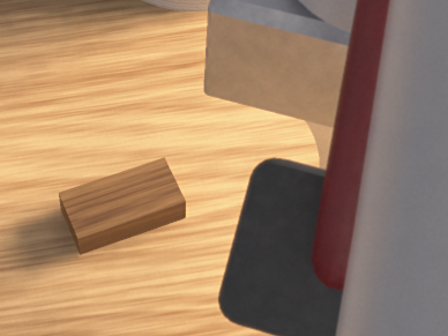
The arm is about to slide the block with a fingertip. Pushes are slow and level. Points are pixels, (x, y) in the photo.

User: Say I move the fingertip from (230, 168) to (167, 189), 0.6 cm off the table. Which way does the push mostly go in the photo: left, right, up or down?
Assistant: left

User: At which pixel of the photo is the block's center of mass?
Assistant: (122, 205)

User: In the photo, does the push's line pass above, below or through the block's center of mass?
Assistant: Through it

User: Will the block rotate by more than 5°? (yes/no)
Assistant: no
